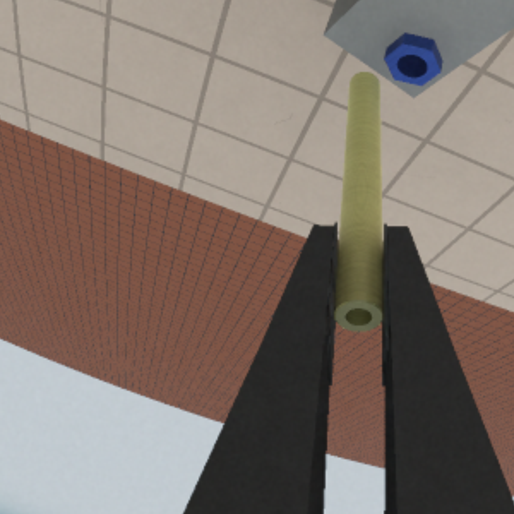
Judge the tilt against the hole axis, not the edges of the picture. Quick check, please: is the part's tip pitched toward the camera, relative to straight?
No

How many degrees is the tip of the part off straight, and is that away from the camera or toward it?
18°, away from the camera

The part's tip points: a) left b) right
a

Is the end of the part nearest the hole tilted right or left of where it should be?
left

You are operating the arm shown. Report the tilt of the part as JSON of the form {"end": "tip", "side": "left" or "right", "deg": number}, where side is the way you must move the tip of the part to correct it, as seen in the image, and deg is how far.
{"end": "tip", "side": "right", "deg": 7}

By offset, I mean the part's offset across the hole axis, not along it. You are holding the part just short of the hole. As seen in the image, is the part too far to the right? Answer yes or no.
No

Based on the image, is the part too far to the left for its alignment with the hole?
Yes

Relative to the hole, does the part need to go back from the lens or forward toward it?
Forward toward the lens, 4 mm.
